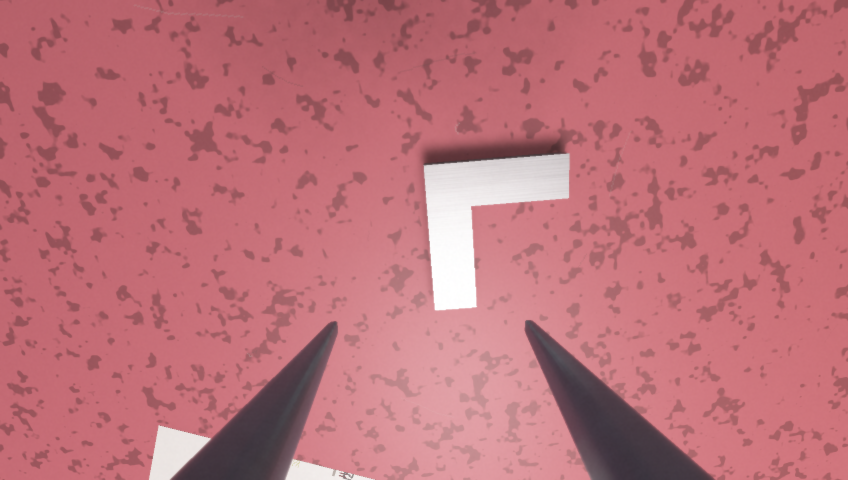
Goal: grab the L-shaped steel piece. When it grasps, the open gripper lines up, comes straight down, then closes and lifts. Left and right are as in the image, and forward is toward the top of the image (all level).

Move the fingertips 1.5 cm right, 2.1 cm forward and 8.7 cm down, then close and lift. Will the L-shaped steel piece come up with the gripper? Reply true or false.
true
